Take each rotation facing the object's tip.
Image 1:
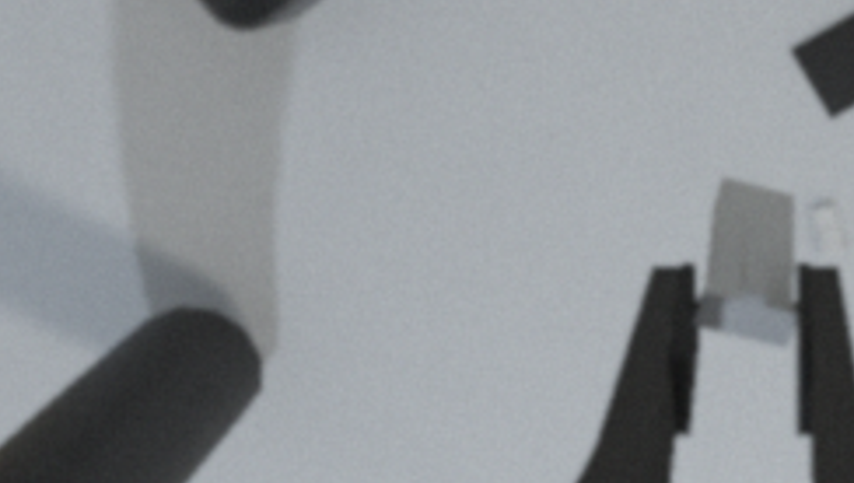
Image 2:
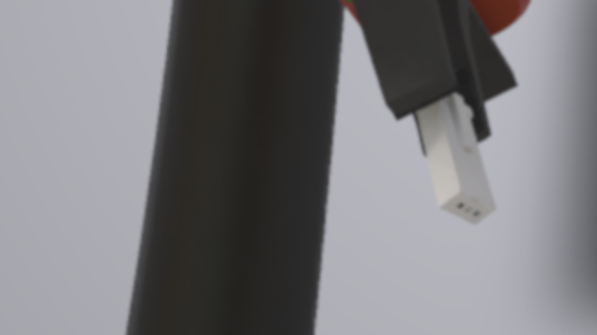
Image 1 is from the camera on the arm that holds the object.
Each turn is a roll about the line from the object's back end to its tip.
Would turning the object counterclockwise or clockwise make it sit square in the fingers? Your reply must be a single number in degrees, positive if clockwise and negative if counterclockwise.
18
